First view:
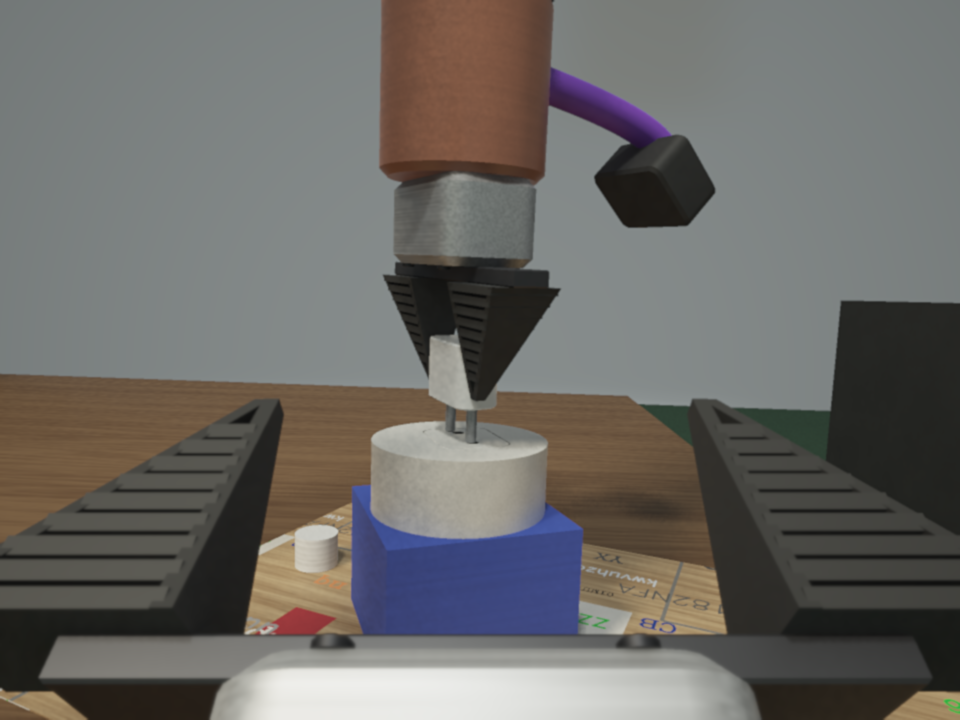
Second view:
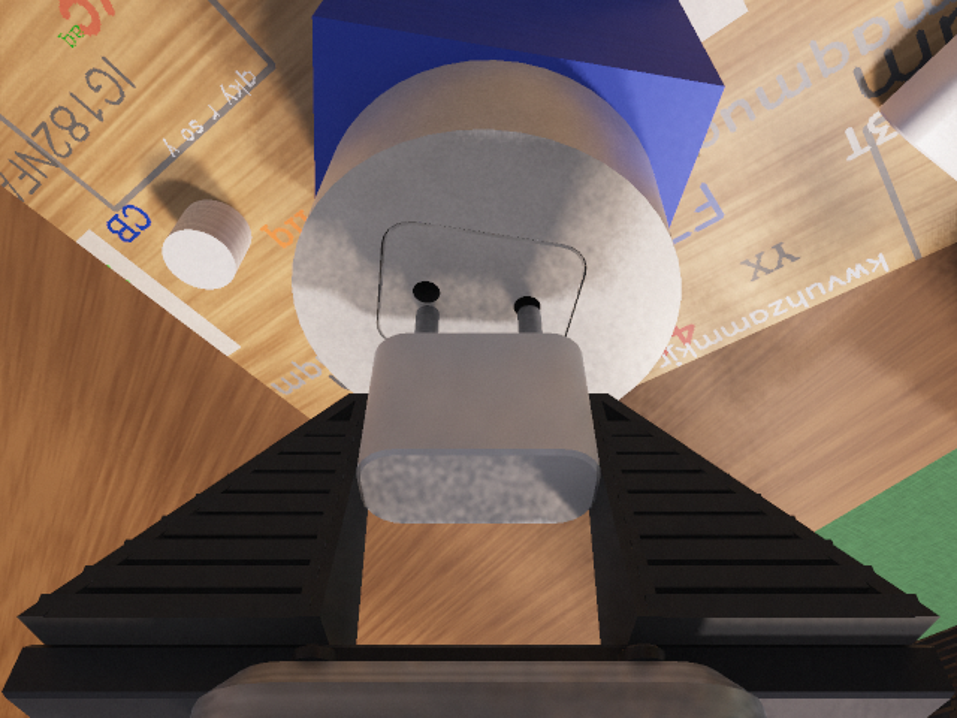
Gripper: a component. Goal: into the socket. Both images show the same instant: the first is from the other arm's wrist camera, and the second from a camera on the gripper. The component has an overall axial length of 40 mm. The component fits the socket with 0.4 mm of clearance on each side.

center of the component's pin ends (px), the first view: (460, 436)
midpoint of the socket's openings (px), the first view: (465, 437)
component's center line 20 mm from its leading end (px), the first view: (461, 389)
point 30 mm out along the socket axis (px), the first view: (467, 366)
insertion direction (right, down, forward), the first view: [-0.03, 0.99, 0.11]
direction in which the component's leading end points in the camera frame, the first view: [-0.04, 0.99, 0.16]
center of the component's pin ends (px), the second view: (478, 312)
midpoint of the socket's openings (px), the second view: (477, 299)
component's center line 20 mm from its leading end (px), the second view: (478, 389)
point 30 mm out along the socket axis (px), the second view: (467, 419)
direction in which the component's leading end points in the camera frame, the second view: [0.00, -0.70, 0.72]
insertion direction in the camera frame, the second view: [0.05, -0.68, 0.73]
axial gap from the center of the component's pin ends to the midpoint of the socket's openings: 0.7 mm
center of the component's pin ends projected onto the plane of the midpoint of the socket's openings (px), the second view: (478, 310)
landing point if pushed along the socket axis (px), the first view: (460, 438)
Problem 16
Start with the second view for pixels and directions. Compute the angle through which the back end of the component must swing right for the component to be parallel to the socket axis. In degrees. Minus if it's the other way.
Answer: -3
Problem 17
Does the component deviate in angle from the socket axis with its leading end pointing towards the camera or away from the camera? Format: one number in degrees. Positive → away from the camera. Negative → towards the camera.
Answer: -1
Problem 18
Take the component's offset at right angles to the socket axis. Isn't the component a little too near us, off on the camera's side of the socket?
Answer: No
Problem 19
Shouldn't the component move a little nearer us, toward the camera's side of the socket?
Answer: Yes
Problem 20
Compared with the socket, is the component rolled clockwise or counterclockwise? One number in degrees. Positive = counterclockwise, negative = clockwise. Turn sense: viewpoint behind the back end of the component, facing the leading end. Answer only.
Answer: +8
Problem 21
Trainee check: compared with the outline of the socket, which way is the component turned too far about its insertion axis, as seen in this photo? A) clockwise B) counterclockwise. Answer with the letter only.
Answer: B
